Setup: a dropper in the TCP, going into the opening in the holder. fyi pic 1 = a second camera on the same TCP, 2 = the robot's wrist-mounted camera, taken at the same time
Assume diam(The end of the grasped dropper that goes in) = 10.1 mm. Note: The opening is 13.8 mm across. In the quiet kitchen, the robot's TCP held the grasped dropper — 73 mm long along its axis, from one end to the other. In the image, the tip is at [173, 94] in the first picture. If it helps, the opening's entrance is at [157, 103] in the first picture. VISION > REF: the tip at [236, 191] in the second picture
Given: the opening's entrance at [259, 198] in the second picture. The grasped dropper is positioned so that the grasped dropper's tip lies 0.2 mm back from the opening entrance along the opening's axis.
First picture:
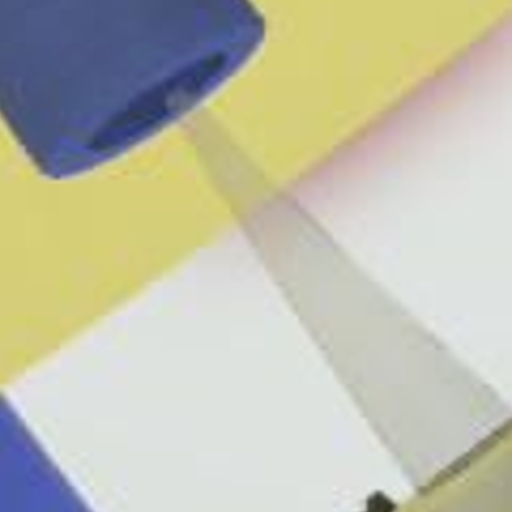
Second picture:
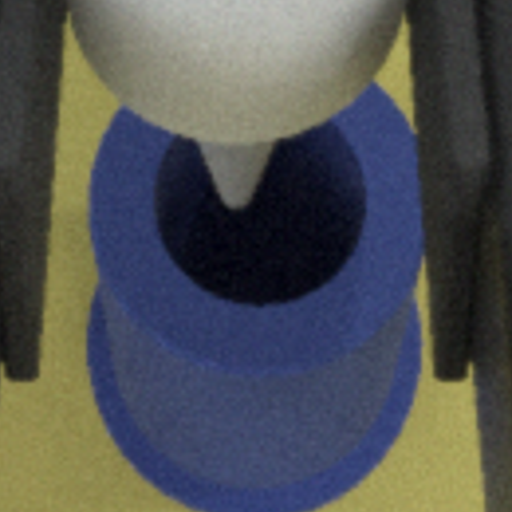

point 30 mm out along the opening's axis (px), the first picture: [395, 400]
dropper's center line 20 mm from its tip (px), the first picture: [330, 292]
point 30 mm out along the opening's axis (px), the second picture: [266, 35]
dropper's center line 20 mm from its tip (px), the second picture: [236, 90]
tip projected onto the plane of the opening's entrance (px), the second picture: [236, 192]
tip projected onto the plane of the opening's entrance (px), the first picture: [172, 92]
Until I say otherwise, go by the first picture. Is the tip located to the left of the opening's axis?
no
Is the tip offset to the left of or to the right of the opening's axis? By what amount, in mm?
2 mm right
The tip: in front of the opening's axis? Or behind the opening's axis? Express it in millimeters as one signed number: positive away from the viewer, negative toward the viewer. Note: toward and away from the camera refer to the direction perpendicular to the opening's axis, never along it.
0
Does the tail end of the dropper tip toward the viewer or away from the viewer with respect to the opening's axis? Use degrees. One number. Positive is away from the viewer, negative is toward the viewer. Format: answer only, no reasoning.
-0.1
